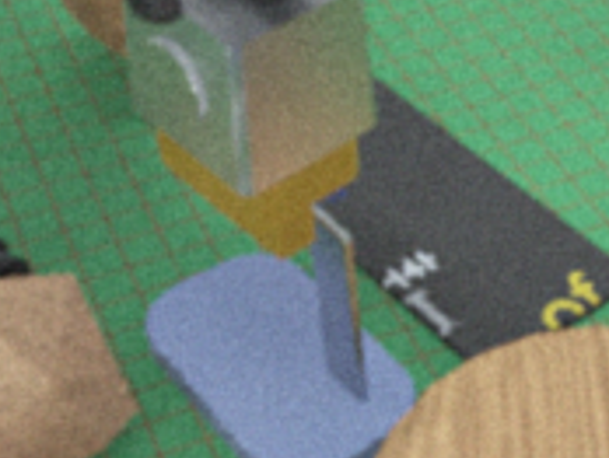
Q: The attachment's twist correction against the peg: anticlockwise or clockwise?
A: The twist correction is clockwise.

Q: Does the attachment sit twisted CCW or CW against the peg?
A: It sits twisted 6° CCW.

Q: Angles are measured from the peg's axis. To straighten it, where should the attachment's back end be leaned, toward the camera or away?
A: It should be leaned away from the camera.

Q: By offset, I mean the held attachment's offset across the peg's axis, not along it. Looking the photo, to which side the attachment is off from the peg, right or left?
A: Left

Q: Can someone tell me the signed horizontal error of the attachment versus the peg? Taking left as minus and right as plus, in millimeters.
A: -10.9 mm

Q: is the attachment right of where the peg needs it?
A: no

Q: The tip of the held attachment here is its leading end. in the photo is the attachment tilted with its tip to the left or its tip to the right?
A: left

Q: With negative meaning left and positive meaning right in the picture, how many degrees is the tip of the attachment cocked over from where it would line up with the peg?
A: -2°
